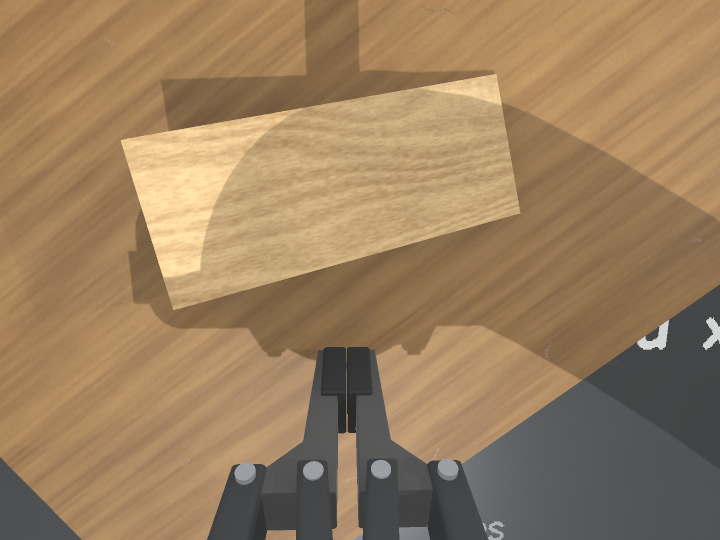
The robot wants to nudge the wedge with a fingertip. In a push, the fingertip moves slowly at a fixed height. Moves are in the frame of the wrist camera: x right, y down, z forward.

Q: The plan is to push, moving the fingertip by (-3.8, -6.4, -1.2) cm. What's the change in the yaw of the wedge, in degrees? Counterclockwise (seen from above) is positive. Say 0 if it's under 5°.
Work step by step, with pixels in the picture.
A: The push goes from (346, 366) to (216, 155).
In the picture, it goes mostly up.
The center of mass is at (301, 193).
The push's line passes left of the center of mass.
Pushing up, left of the center of mass, turns it clockwise.
Answer: -41
